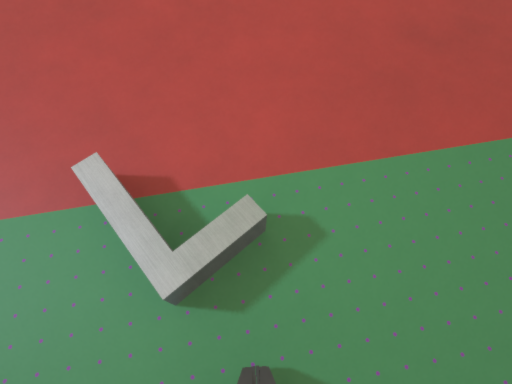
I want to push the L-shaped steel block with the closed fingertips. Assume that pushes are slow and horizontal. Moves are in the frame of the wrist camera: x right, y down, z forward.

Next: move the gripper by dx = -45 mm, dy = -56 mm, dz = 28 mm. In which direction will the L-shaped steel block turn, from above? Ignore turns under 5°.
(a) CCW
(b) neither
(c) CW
b

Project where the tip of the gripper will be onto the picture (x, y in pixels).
(173, 238)

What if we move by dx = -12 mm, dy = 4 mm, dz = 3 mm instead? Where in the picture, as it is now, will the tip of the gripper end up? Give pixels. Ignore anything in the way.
(229, 376)
